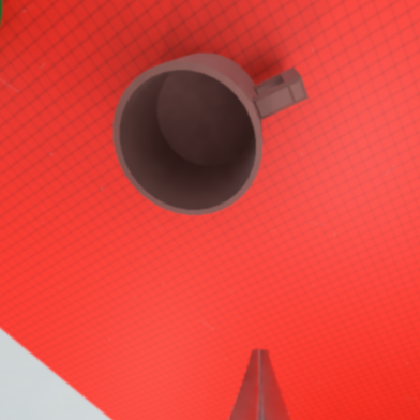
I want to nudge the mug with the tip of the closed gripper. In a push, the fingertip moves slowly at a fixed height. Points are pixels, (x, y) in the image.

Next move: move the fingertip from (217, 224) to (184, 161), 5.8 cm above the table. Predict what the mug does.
It slides, and turns clockwise by about 15° (seen from above).
